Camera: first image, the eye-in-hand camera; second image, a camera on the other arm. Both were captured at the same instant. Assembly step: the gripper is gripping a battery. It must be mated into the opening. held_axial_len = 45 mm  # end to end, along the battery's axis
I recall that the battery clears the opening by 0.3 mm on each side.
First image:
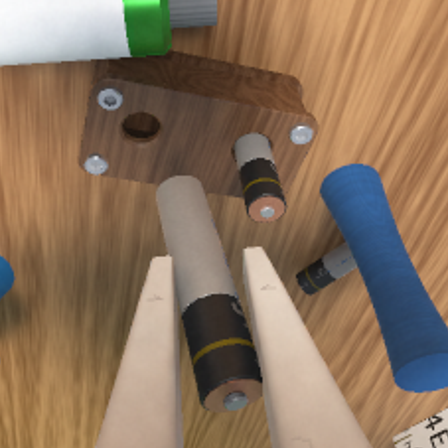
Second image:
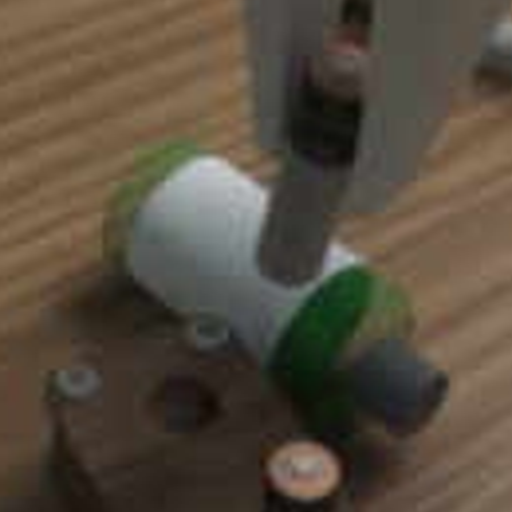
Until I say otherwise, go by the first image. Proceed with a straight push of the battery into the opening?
Not yet. Swing the battery's tail end 9° left, pivoting on its tip. Shift the battery 9.2 mm left and 10.2 mm farther from the camera. Then guide it straight in.
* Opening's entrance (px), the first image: (141, 129)
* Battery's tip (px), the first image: (179, 191)
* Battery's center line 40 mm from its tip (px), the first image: (227, 370)
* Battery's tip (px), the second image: (288, 259)
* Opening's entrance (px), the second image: (186, 403)
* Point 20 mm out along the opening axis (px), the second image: (191, 322)
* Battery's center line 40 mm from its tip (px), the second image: (339, 89)
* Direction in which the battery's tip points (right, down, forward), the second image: [-0.06, 0.65, 0.76]
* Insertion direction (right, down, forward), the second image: [0.02, 0.74, 0.67]
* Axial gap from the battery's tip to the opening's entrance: 35.6 mm
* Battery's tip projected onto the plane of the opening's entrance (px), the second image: (271, 407)
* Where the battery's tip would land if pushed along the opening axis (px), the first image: (174, 100)
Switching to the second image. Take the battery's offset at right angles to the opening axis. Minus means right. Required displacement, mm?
13.7 mm
